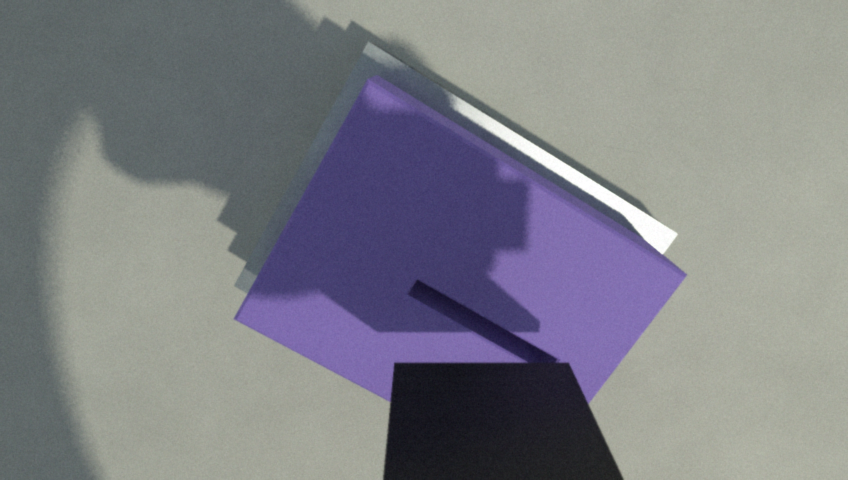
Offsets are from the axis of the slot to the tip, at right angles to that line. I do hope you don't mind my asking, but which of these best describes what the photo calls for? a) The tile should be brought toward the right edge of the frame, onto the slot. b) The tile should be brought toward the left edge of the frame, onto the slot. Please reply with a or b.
a

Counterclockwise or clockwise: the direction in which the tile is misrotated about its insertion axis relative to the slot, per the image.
counterclockwise

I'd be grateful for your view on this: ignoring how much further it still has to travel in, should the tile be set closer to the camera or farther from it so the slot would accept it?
closer

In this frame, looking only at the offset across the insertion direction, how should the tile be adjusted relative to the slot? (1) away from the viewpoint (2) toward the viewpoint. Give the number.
2

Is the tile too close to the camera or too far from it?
Too far
